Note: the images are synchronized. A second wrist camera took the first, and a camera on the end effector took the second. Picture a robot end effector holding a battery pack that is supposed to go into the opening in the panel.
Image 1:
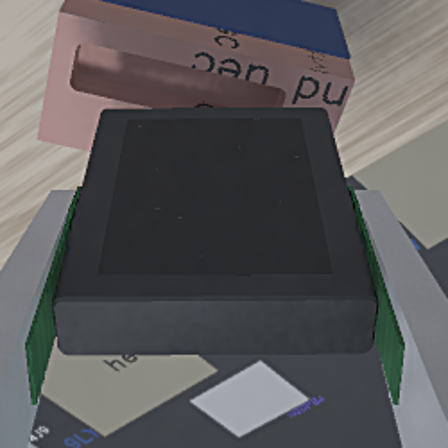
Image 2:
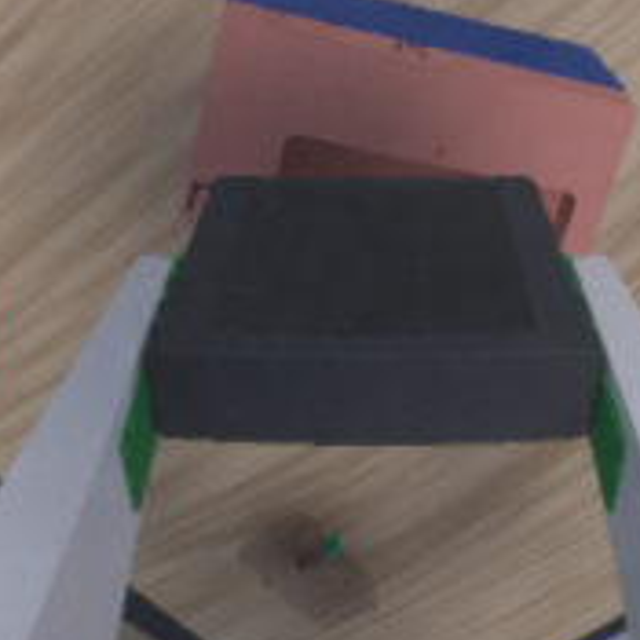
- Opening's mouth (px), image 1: [177, 89]
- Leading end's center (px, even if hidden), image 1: [214, 130]
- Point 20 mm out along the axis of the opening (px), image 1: [171, 136]
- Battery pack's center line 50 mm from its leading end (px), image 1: [215, 299]
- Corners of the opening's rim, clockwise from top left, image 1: [77, 41], [288, 90], [272, 135], [68, 89]
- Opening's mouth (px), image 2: [426, 201]
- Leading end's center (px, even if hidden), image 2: [374, 214]
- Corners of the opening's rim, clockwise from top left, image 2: [286, 131], [579, 194], [555, 262], [268, 204]
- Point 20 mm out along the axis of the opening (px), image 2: [435, 250]
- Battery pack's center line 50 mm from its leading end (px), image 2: [372, 376]
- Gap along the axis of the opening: 12.8 mm
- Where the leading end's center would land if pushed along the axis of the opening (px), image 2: [372, 185]
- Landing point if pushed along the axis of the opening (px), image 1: [215, 101]

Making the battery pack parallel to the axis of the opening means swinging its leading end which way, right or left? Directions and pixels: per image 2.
Left

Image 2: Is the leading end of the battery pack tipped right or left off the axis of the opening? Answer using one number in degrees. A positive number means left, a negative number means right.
-2

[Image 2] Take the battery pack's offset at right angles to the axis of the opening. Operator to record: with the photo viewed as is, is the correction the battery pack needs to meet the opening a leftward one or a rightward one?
Rightward

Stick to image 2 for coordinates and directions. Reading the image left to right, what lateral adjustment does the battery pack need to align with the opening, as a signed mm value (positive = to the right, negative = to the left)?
+9.6 mm

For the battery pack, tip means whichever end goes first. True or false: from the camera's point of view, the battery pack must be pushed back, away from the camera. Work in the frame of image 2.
True

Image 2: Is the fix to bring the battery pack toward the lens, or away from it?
Away from the lens, 4.9 mm.

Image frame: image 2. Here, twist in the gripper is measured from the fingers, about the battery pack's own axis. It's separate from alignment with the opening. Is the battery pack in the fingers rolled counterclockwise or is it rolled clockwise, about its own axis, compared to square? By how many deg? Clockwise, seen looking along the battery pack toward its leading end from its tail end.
0°

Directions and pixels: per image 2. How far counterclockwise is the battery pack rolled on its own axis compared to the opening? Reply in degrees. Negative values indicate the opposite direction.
14

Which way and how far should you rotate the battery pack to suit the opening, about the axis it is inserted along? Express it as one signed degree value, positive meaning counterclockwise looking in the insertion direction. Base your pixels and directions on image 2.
-14°
